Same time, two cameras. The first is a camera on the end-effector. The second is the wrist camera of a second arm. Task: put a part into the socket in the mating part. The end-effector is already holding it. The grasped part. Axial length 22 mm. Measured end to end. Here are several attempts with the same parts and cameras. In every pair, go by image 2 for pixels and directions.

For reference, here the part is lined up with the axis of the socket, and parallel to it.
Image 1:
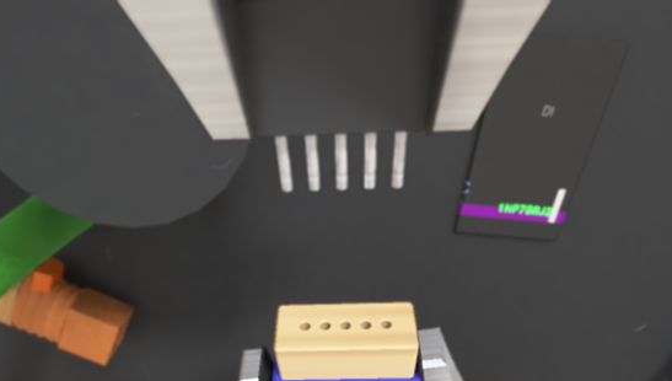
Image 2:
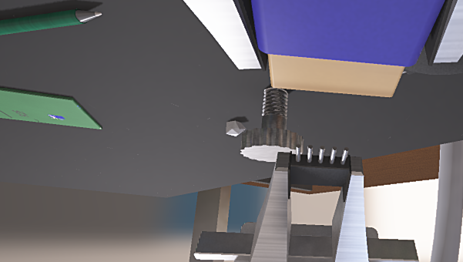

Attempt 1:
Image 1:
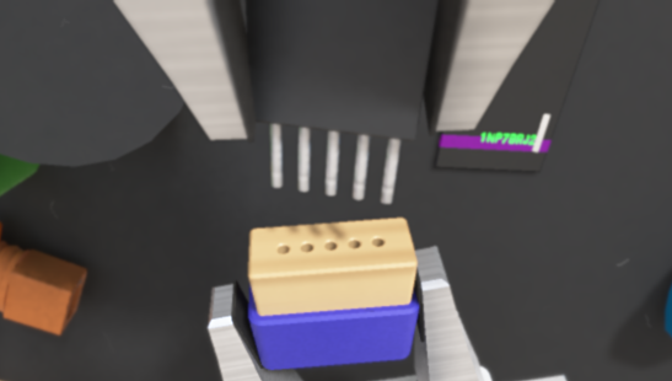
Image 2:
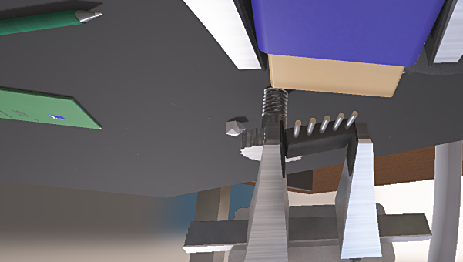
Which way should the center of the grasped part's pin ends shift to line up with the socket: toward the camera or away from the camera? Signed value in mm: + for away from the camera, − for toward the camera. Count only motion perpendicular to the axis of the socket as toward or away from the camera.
2.2

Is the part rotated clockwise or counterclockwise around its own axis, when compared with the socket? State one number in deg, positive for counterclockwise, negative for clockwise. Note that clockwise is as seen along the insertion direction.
-17

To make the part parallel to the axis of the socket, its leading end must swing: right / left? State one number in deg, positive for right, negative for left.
-7

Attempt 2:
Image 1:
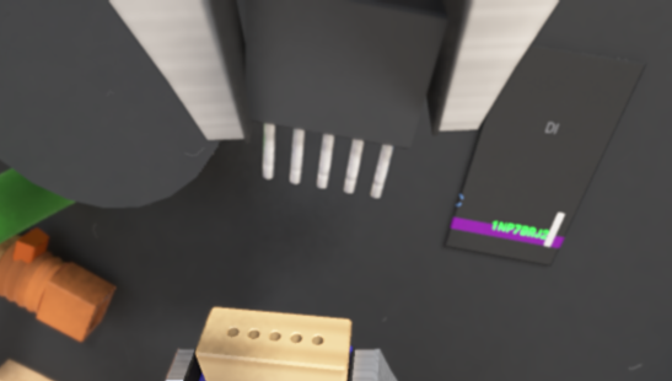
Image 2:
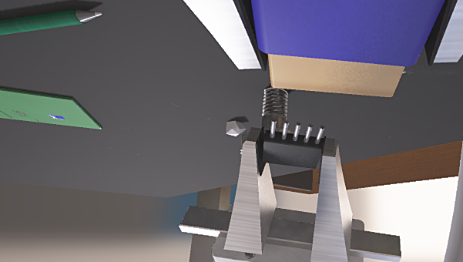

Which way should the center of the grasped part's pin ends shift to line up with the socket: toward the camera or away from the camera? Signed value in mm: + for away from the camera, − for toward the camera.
-5.7

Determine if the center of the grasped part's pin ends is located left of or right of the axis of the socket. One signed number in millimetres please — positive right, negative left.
-7.4

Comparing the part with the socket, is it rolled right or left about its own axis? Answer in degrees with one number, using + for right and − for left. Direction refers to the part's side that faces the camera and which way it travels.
0

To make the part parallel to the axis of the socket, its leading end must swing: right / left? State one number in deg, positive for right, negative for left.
-8
